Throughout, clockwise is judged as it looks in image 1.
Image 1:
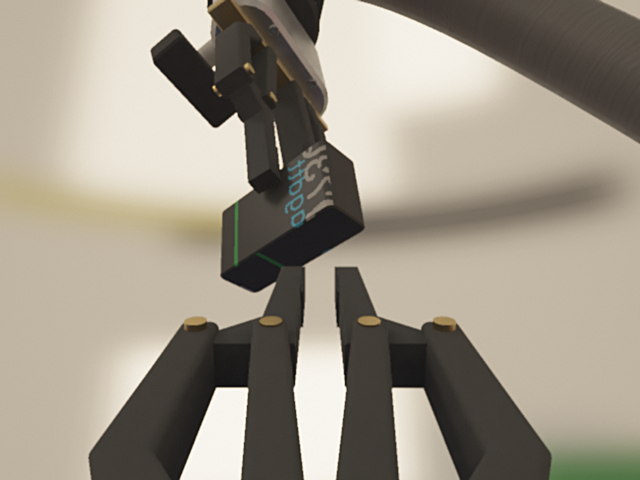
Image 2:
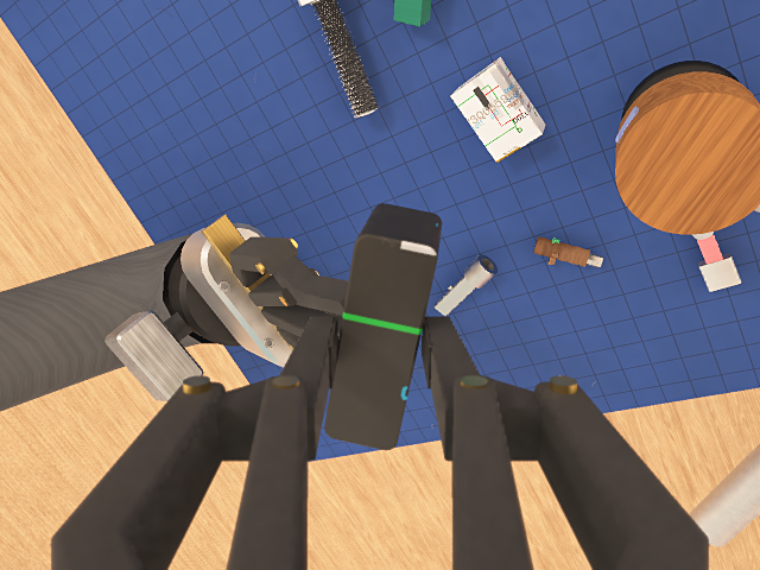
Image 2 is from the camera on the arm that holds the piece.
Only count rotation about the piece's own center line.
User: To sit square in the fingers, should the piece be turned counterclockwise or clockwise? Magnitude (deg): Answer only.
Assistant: 9.8° clockwise
